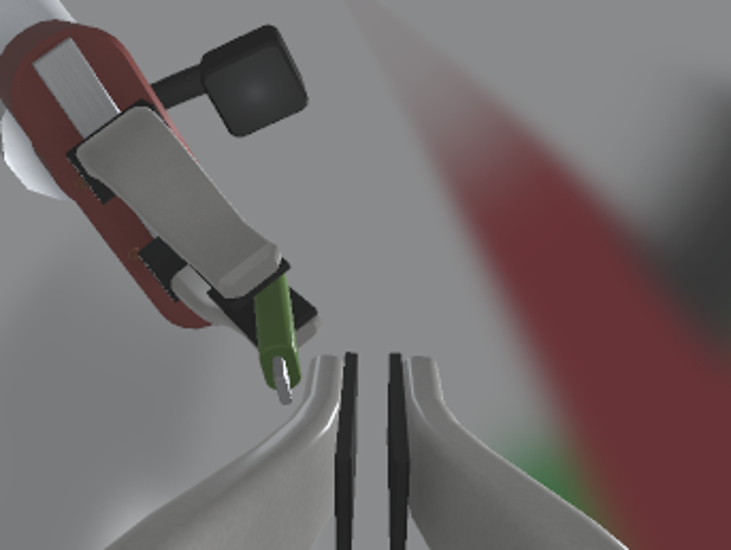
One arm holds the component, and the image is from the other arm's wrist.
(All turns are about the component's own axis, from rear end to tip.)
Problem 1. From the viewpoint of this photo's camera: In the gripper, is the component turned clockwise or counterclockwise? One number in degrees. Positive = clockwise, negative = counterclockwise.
15
